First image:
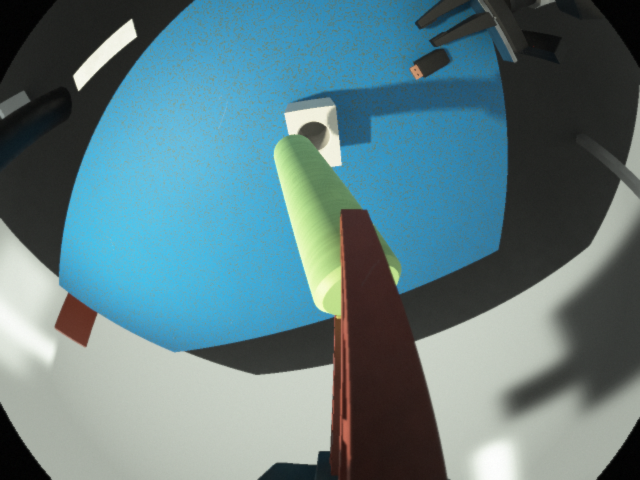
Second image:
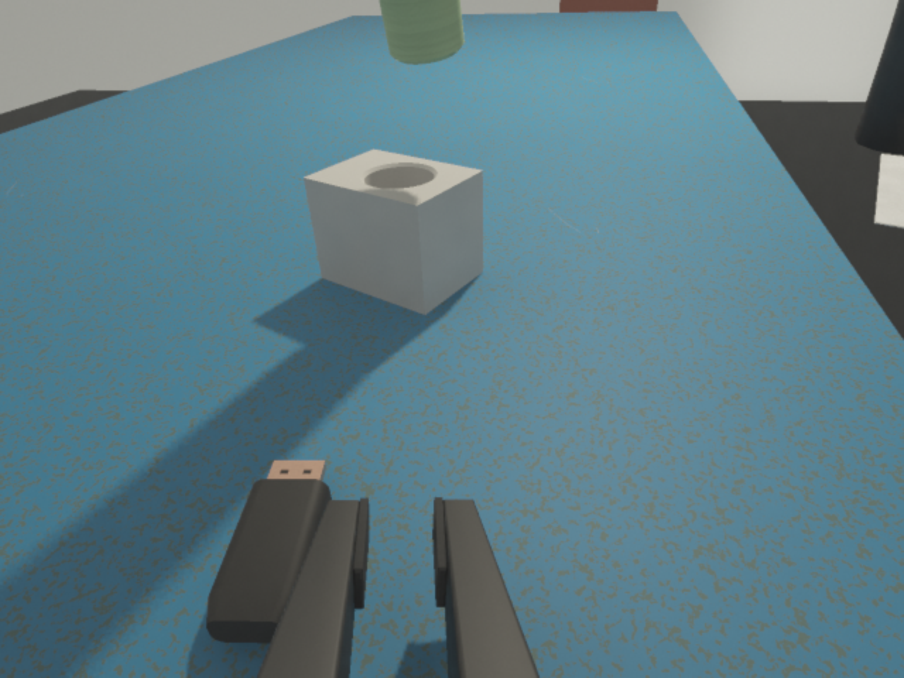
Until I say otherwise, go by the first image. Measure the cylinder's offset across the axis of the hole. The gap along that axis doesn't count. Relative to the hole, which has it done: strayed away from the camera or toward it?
toward
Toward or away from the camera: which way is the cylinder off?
Toward the camera
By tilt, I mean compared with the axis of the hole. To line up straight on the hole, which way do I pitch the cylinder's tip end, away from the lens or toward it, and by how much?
Toward the lens, 3°
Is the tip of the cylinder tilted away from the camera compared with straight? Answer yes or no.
yes
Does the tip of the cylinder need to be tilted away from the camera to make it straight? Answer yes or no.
no
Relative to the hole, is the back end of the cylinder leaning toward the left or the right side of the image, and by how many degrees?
Toward the right side, 11 degrees
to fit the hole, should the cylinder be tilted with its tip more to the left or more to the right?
right
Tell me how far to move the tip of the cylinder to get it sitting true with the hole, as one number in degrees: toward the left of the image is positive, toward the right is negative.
-11°
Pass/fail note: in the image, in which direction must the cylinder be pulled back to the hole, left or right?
Right
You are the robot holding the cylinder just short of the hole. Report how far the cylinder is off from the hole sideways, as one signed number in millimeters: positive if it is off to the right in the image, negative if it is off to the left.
-16 mm
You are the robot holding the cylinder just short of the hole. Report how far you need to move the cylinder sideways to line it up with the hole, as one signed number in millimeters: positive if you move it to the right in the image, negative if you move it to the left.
+16 mm
